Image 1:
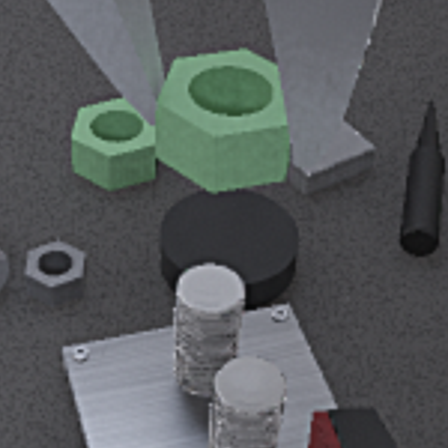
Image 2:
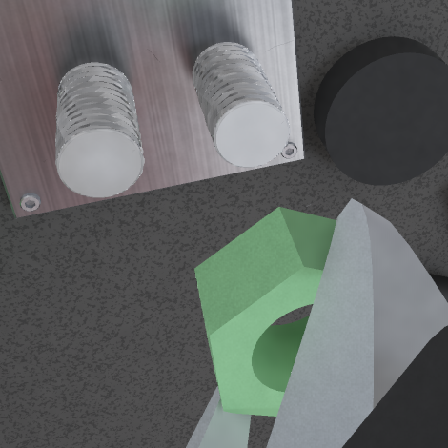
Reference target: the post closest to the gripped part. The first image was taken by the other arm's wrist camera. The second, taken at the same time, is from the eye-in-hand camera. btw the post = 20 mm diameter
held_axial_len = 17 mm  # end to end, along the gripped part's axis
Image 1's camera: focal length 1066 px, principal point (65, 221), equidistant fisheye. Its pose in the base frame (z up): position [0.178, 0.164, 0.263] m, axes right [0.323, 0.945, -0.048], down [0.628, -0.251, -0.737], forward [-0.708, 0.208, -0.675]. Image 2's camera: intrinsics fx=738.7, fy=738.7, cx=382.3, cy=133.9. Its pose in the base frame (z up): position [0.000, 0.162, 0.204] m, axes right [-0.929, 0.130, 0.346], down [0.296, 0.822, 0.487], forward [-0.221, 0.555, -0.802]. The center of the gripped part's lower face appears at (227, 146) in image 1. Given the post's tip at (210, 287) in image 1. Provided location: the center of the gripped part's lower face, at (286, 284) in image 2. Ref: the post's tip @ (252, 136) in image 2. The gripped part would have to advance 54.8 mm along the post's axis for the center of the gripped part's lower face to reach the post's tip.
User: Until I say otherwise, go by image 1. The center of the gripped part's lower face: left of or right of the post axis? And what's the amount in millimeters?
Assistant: right, 2.0 mm
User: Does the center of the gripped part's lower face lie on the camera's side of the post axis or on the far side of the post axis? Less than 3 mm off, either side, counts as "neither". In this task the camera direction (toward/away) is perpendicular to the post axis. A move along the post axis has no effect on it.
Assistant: camera's side
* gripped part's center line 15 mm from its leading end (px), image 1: (230, 97)
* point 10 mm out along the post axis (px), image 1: (212, 262)
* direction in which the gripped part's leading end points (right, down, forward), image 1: [0.05, 0.74, 0.67]
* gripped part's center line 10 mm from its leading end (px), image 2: (300, 320)
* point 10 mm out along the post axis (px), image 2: (261, 156)
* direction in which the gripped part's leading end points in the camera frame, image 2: [-0.35, -0.49, 0.80]
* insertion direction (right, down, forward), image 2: [-0.35, -0.49, 0.80]
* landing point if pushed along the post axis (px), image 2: (233, 140)
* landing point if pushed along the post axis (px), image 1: (217, 298)
